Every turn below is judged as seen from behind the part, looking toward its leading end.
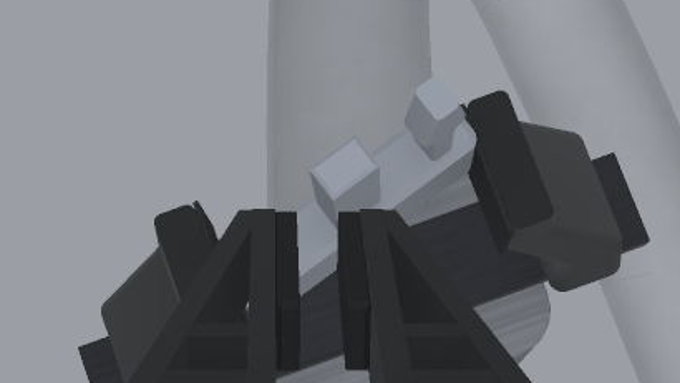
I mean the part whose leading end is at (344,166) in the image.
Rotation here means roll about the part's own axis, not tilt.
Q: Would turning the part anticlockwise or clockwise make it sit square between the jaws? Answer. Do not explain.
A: anticlockwise
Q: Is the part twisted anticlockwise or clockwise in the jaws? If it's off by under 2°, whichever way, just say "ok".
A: clockwise
